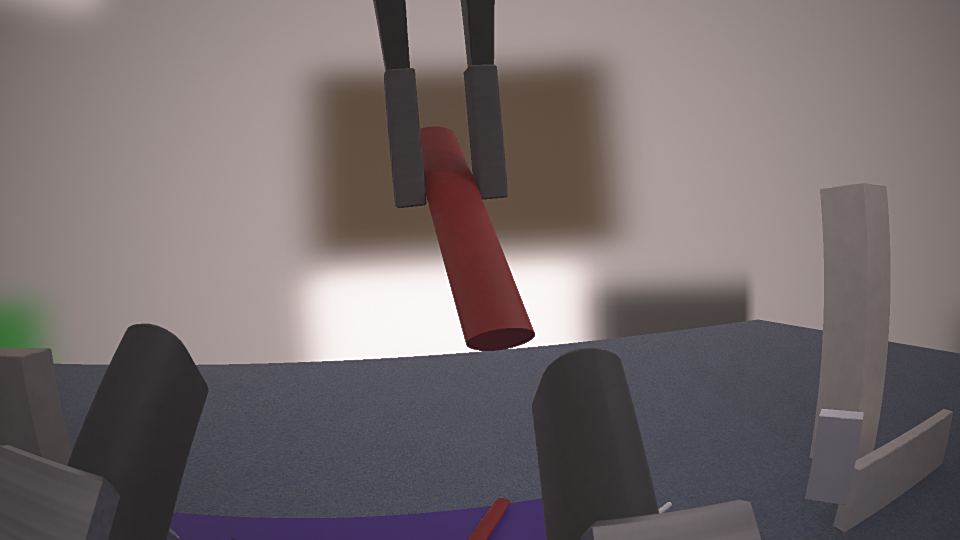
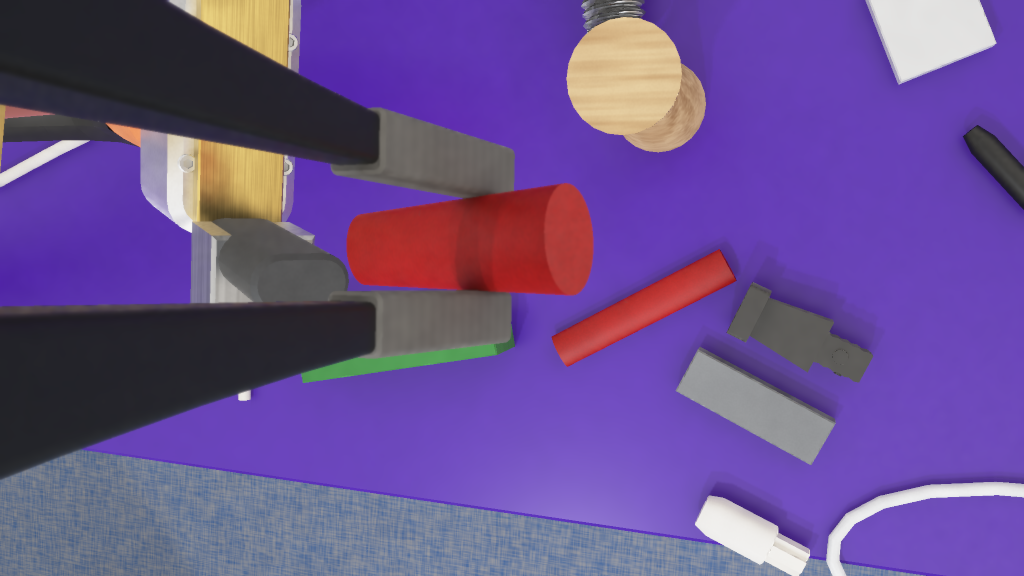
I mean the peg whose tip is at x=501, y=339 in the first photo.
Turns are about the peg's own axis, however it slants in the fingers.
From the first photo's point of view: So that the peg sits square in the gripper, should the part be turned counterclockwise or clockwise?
counterclockwise
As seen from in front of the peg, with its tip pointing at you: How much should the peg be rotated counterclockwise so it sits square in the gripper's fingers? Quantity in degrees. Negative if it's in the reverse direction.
6
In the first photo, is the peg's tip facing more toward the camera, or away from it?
toward
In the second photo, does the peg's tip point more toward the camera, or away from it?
away
